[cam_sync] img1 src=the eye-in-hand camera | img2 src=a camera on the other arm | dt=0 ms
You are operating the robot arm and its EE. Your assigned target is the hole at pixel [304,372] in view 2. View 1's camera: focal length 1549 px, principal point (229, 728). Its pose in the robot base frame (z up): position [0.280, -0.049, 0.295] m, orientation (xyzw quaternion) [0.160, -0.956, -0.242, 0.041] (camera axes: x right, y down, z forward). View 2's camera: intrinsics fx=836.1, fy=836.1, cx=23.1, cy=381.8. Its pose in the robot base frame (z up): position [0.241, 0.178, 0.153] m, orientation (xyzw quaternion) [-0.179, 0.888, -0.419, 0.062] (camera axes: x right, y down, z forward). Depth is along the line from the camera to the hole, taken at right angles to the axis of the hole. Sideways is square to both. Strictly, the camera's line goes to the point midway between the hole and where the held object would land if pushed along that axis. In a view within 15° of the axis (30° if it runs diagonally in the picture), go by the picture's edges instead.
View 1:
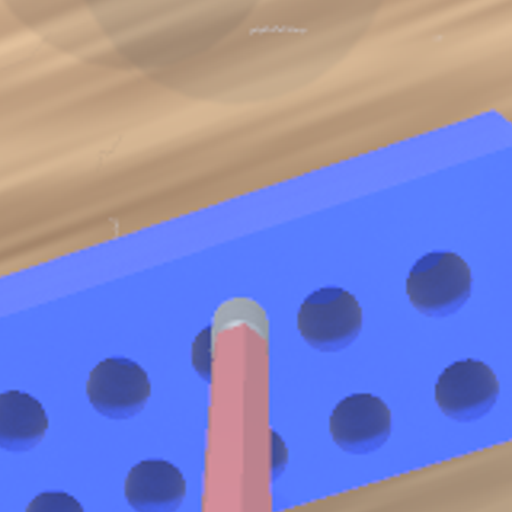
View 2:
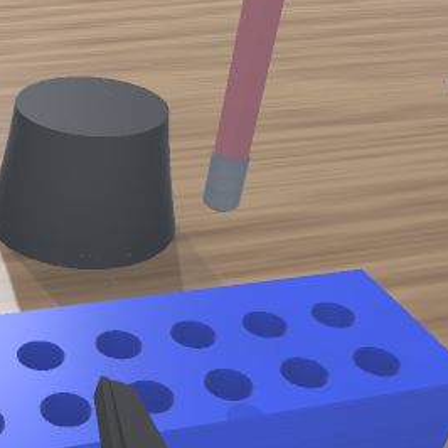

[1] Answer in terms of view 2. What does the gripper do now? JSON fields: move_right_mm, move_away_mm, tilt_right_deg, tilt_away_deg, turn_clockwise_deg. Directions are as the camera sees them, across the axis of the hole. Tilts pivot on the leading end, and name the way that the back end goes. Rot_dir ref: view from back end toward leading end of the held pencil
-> {"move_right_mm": 27.0, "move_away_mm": -16.6, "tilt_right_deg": 0, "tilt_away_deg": 3, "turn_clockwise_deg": 0}
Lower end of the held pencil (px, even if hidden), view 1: (240, 323)
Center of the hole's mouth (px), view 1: (360, 424)
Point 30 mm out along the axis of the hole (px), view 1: (375, 483)
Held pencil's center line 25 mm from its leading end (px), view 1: (239, 379)
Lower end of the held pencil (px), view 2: (220, 204)
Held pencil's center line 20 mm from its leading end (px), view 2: (238, 120)
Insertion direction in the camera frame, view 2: [-0.04, 0.77, 0.64]
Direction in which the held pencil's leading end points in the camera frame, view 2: [-0.02, 0.73, 0.68]
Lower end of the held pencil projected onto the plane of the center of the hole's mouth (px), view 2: (198, 305)
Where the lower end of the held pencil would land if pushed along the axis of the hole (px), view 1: (239, 282)
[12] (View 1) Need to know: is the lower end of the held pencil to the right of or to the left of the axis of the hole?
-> Left
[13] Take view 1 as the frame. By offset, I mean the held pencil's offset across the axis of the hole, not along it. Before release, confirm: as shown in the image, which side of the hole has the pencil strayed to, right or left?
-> Left
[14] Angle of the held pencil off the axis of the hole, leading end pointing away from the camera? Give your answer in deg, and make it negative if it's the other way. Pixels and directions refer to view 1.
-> -3.1
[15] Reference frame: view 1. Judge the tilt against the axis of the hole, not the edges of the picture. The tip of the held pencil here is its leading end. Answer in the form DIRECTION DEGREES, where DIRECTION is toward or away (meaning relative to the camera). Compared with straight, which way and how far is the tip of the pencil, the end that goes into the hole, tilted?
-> toward 3.1
